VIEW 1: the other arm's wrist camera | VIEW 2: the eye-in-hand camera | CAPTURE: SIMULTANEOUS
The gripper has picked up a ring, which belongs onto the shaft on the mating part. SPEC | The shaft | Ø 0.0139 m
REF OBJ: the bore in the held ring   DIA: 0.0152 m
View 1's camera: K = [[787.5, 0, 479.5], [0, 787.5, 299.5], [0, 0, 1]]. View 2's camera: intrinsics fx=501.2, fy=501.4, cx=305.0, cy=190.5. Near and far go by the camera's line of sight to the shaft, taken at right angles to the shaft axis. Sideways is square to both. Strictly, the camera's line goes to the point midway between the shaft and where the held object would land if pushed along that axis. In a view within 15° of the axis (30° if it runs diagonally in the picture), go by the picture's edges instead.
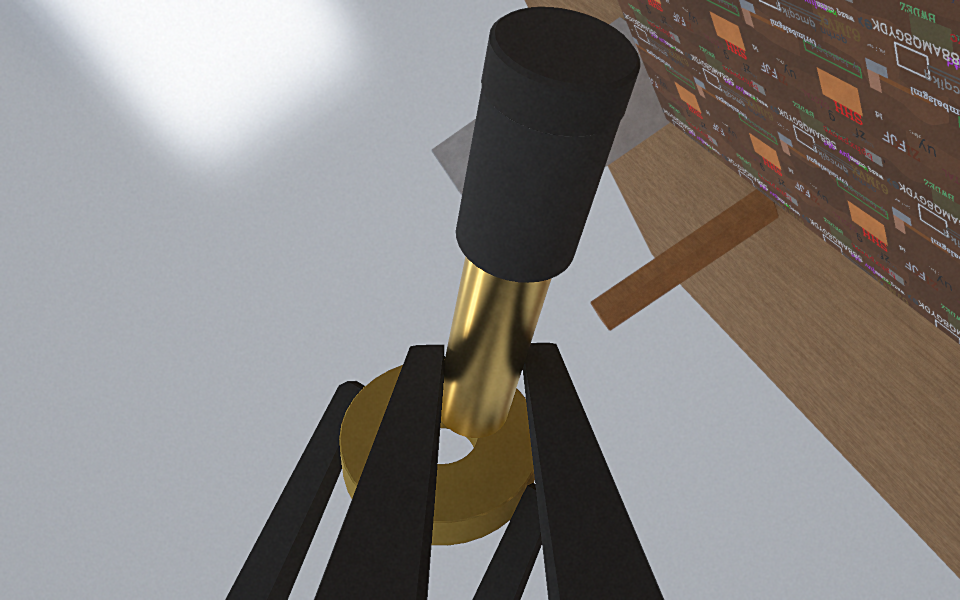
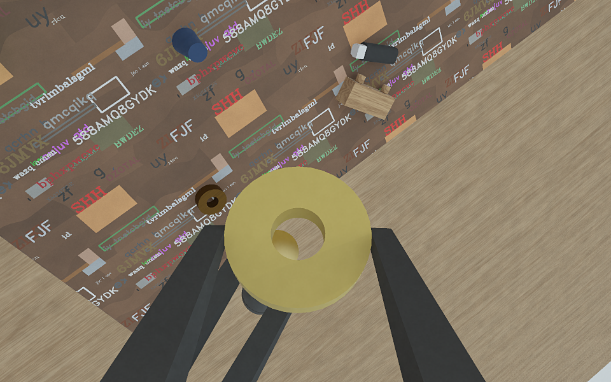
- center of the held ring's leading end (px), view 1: (440,432)
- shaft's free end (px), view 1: (472,406)
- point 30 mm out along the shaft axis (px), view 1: (452,485)
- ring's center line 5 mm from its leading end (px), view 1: (440,447)
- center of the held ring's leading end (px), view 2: (297,242)
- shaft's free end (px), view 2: (277,250)
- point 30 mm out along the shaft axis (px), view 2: (287,220)
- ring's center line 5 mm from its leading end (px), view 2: (298,237)
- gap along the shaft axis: 13.1 mm
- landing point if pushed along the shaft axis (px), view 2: (292,253)
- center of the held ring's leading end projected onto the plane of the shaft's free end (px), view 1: (448,395)

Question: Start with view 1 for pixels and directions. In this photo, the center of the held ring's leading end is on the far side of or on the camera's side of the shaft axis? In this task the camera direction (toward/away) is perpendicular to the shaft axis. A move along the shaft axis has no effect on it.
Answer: far side

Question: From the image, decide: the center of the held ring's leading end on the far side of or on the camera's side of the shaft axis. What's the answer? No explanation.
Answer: far side
